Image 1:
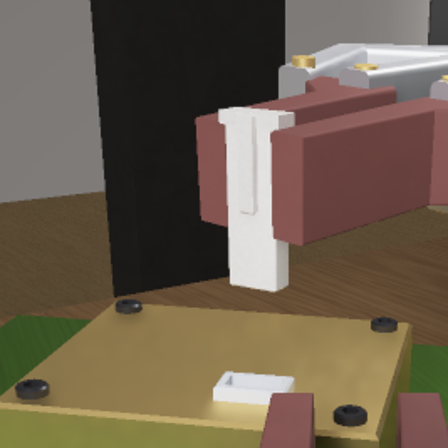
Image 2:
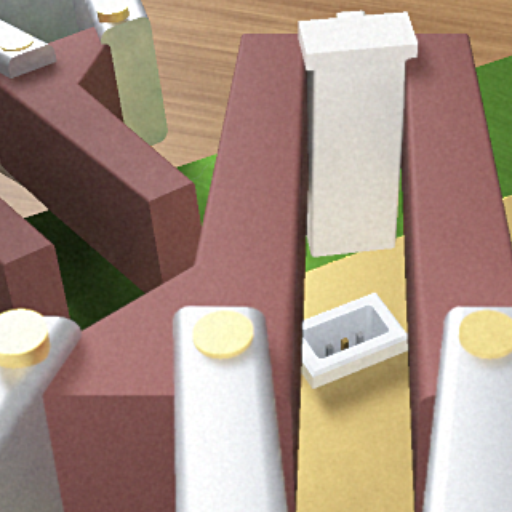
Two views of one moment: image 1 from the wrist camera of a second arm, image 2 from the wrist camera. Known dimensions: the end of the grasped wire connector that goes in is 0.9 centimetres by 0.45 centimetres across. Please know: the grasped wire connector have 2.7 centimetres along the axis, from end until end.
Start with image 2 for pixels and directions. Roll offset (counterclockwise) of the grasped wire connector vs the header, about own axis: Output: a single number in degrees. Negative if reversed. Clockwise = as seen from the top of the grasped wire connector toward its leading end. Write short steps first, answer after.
Across its leading end, its midline runs from (308, 244) to (391, 234)
Matched to the header, that would run from (312, 253) to (387, 225)
So it's rolled about 19° clockwise
Answer: -19

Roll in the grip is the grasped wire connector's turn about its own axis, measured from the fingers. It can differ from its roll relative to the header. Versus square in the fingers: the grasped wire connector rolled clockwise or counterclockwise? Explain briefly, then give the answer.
Across its leading end, its midline runs from (308, 244) to (391, 234)
Square in the fingers, that would run from (307, 238) to (392, 240)
So it's rolled about 10° counterclockwise
Answer: counterclockwise

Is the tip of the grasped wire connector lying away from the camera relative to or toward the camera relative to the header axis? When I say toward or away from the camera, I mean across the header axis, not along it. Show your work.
Image 2: leading end at (350, 239), header at (345, 331)
Image 1: leading end at (259, 285), header at (254, 381)
Let g be the gap along the axis, d the offset away from image 2's camera, and s the offset to the right in image 2
s ≈ 0.2 mm
In image 2 it looks 9.7 mm out along the axis: 0.67 g + 0.75 d = 9.7
In image 1 it looks 15.9 mm out along the axis: 0.93 g - 0.26 d + 0.25 s = 15.9
Solving: g = 16.5 mm, d = -1.8 mm
Answer: toward

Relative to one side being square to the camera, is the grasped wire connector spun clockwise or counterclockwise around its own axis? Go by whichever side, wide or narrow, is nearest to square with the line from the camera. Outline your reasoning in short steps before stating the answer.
Across its leading end, its midline runs from (308, 244) to (391, 234)
Square to the camera, that would run from (307, 237) to (392, 241)
So it's rolled about 12° counterclockwise
Answer: counterclockwise
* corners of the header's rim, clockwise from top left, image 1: (231, 374), (283, 378), (277, 388), (224, 384)
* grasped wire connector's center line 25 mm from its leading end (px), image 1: (257, 127)
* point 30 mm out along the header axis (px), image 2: (352, 132)
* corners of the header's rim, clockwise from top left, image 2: (299, 331), (370, 303), (391, 331), (319, 360)
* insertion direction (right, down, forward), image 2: [-0.03, 0.74, 0.67]
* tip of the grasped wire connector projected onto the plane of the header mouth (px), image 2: (346, 343)
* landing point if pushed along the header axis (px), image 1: (260, 378)

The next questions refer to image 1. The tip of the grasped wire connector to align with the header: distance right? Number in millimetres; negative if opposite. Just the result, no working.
-1.1

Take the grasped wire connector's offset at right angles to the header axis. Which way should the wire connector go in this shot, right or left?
It should go left.

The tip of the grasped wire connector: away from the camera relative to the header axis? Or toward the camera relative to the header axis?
away
